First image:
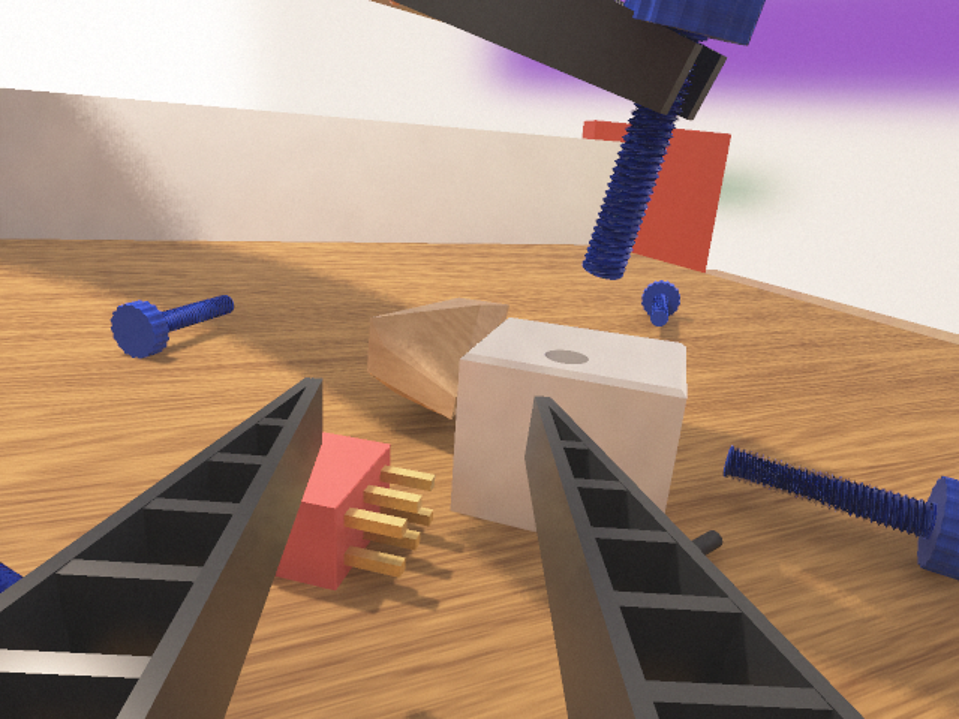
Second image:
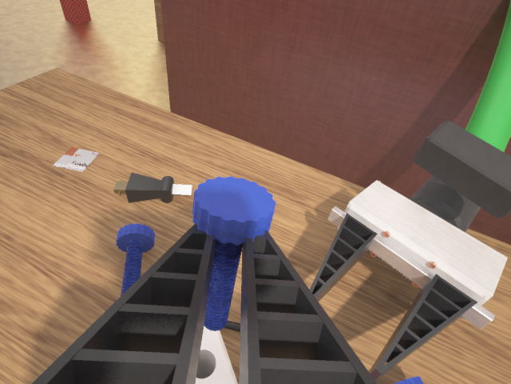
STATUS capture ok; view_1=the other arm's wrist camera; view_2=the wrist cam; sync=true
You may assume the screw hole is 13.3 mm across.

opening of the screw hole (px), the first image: (566, 356)
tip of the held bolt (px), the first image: (602, 271)
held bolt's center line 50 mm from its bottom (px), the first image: (668, 75)
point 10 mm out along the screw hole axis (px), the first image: (570, 325)
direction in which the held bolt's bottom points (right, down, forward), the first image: [-0.20, 0.84, 0.50]
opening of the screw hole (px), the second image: (202, 363)
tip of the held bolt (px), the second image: (214, 320)
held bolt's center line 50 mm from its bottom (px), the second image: (228, 237)
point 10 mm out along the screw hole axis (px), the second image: (202, 357)
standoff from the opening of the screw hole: 28.7 mm
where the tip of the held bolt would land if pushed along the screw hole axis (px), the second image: (213, 341)
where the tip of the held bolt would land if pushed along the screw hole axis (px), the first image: (588, 369)
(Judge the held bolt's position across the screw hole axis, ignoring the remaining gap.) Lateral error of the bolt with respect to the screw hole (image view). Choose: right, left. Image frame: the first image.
Right
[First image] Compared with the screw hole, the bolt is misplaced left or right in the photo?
Right
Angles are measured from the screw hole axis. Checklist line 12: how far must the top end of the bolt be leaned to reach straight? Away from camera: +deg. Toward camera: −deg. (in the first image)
10°
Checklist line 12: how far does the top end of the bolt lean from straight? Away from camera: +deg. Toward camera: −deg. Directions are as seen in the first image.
-10°
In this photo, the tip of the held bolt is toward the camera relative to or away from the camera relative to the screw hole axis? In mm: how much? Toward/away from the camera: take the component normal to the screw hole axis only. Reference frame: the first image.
toward, 9.2 mm
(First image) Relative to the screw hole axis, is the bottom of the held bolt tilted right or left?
left
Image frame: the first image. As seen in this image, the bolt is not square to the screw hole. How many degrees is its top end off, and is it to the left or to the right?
10 degrees, to the right
